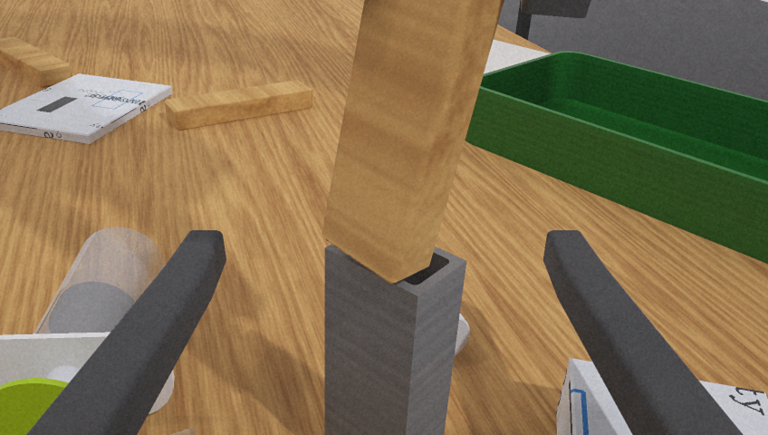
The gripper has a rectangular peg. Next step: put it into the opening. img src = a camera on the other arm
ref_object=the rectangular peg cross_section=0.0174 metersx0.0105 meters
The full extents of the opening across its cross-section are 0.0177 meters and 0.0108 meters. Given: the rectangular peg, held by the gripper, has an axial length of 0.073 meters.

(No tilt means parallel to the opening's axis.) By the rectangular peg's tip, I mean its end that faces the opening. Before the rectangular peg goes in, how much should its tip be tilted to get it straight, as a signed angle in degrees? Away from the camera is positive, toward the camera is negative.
+2°
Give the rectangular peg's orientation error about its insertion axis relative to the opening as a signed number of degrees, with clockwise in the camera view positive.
2°
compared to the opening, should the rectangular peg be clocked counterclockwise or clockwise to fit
counterclockwise
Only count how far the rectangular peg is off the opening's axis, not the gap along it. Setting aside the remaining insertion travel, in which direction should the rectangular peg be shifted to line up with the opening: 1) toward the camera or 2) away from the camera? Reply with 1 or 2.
2
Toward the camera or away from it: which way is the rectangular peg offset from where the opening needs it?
Toward
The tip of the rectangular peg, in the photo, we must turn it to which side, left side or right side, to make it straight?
right
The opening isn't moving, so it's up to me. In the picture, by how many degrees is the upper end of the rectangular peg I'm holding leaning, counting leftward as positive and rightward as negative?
-9°
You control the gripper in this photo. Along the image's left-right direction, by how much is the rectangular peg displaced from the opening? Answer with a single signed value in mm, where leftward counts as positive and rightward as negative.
+3.8 mm
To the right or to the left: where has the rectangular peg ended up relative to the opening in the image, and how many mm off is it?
To the left, 3.8 mm
